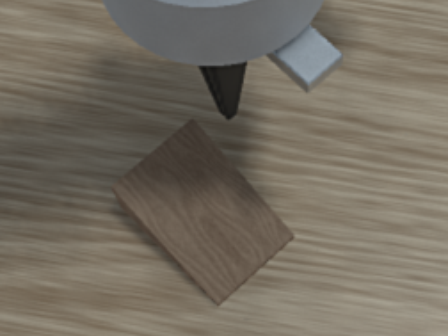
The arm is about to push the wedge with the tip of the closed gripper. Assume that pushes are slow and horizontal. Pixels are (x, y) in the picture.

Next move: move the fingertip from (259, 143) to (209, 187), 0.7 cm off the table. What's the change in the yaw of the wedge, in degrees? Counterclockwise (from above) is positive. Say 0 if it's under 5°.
0
